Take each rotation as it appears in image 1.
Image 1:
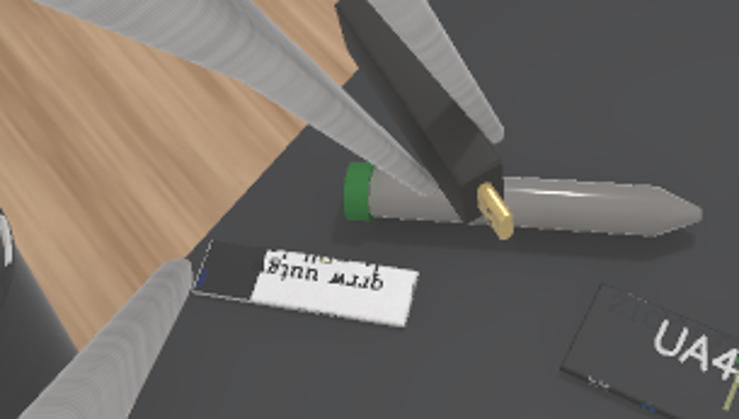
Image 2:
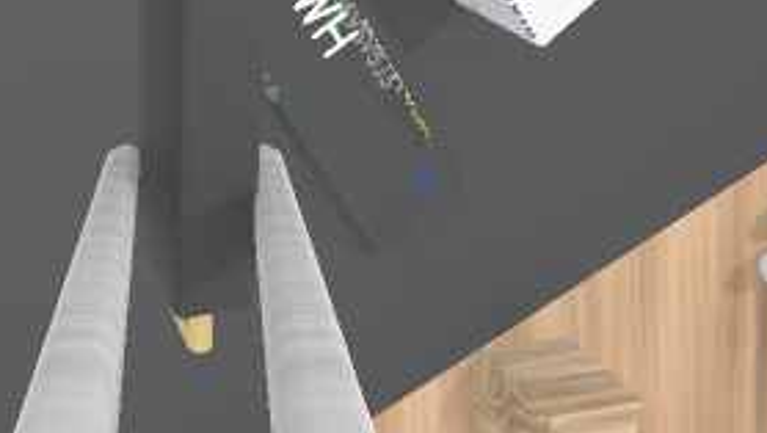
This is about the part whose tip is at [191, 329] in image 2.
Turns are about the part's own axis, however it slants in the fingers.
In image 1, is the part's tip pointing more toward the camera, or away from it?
Toward
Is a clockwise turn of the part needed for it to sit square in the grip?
No
